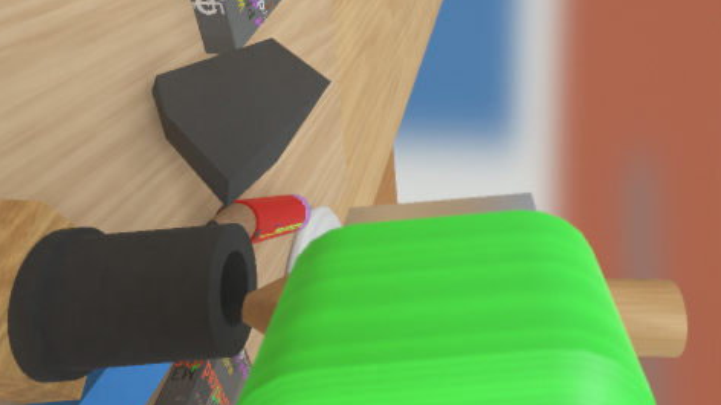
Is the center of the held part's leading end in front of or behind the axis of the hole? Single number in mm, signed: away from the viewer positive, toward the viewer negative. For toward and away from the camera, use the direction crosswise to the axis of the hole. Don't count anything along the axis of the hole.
-5

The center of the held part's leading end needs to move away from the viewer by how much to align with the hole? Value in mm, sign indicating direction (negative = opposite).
5

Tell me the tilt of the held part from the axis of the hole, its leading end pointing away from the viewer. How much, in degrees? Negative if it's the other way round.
-5

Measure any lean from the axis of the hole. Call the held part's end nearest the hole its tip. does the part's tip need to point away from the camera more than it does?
yes

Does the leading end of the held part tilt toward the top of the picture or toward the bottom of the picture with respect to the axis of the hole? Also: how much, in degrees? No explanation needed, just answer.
6° up

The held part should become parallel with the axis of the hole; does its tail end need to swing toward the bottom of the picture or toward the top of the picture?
up

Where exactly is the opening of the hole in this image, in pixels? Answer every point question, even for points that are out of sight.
(235, 288)

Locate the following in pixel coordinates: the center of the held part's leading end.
(246, 308)

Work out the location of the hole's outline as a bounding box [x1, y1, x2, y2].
[220, 249, 248, 327]

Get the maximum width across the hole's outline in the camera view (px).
77

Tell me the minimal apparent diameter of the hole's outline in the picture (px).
28

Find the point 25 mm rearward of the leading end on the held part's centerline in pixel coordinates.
(360, 310)

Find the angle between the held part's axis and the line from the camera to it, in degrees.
76

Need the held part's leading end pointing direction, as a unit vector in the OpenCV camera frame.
[-1.00, -0.05, -0.06]

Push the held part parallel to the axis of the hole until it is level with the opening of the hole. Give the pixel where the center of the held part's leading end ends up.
(226, 309)

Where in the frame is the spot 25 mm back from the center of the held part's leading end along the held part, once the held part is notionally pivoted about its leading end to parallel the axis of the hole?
(358, 298)
